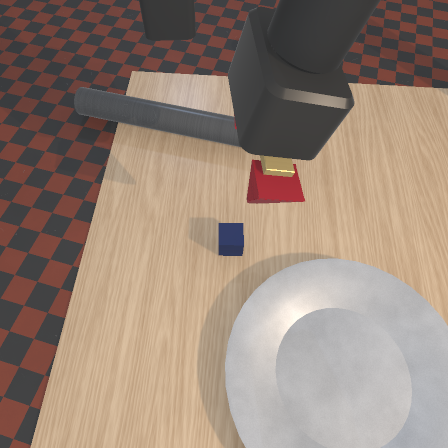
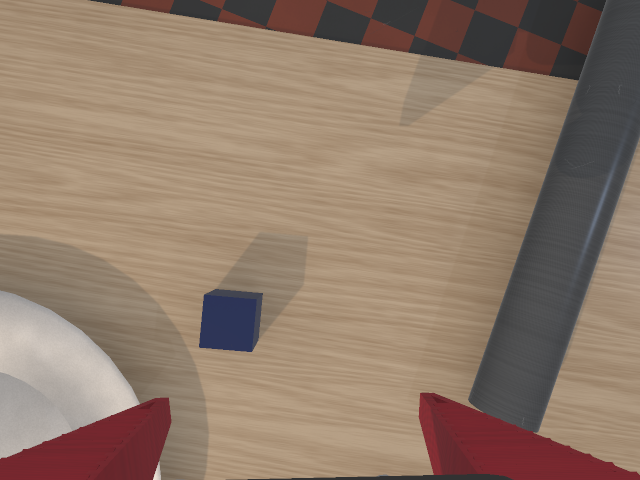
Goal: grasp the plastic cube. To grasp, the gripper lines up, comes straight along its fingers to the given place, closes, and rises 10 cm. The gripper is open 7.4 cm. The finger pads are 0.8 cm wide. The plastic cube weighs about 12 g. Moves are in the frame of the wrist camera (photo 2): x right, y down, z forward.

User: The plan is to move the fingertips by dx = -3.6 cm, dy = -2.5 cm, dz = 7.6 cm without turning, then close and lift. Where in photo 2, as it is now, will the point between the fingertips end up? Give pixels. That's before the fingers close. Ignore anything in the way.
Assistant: (228, 291)

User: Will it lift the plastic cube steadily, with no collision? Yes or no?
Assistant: Yes
